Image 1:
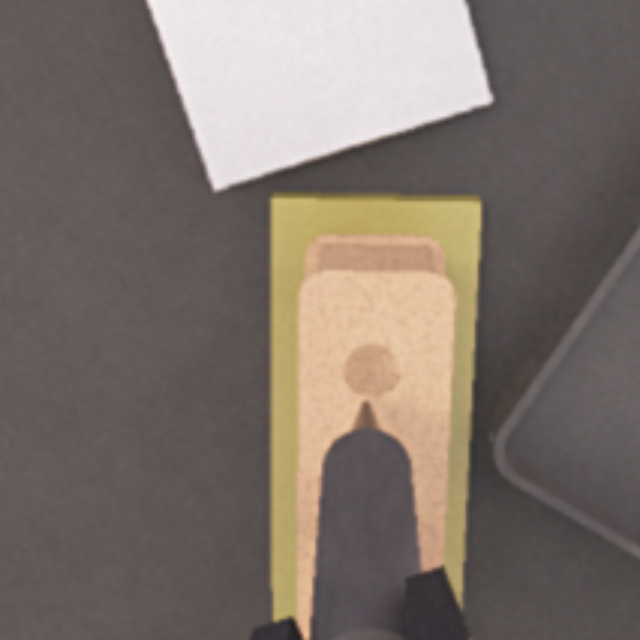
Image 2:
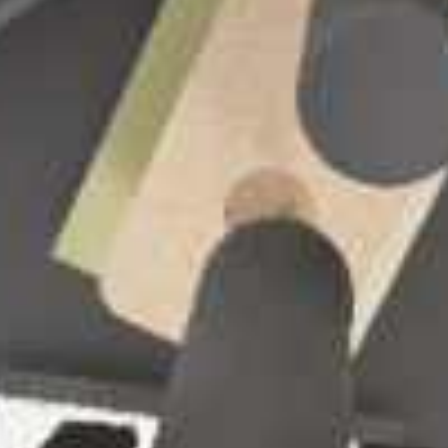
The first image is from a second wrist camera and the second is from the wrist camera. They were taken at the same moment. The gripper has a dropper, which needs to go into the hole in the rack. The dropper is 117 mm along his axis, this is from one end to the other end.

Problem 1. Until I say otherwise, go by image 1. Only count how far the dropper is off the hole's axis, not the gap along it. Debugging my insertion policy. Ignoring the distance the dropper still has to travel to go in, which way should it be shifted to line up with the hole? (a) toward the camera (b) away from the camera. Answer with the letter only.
a
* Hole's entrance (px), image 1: [372, 371]
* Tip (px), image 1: [366, 405]
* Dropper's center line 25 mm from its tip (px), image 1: [366, 446]
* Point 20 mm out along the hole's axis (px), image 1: [372, 400]
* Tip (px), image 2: [288, 210]
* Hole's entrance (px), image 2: [270, 213]
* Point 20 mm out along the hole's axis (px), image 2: [262, 251]
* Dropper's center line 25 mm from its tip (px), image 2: [280, 261]
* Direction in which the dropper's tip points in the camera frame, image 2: [0.07, -0.35, 0.94]
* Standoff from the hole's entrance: 11 mm
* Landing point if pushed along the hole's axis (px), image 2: [291, 190]
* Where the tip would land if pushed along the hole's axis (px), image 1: [365, 388]
